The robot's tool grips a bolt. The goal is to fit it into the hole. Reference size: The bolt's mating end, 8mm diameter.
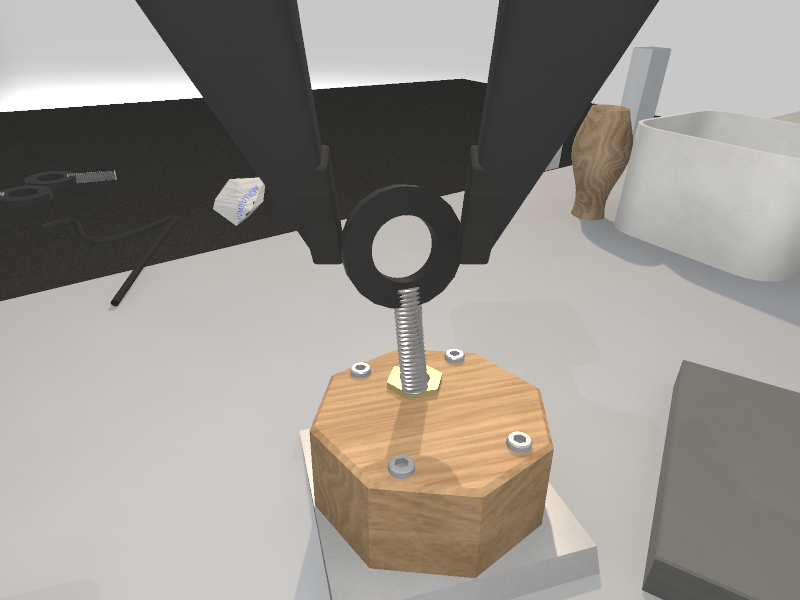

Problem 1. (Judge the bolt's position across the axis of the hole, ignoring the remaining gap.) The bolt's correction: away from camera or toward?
Away from the camera.

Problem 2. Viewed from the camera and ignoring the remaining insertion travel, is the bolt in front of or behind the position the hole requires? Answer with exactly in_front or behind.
in_front

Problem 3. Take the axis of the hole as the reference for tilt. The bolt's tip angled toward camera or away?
toward

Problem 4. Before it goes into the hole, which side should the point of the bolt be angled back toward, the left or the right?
It should be angled back toward the left.
